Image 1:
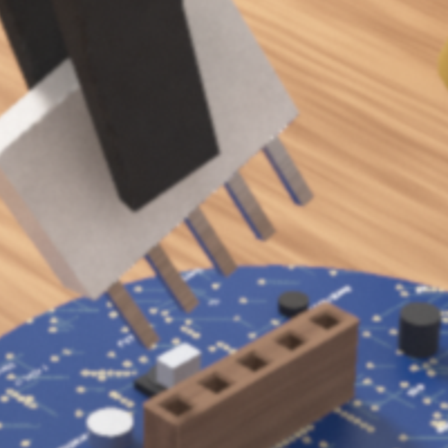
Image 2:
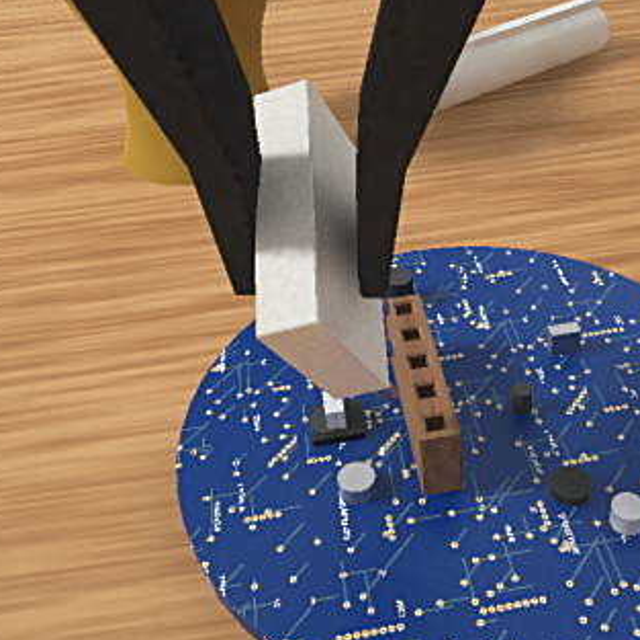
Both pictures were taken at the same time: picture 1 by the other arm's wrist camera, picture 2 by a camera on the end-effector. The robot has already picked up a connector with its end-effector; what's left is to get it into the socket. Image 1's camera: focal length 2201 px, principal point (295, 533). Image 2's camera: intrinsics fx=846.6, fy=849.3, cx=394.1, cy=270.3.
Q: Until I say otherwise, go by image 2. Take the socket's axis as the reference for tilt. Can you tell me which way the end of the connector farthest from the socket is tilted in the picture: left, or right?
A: Left

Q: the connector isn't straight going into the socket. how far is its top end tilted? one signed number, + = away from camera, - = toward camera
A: -24°

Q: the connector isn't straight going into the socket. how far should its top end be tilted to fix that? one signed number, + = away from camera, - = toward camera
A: +24°

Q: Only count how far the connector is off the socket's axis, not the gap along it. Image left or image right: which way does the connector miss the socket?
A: Image left

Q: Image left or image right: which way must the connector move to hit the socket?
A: Image right

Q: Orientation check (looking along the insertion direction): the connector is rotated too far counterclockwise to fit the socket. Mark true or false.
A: False
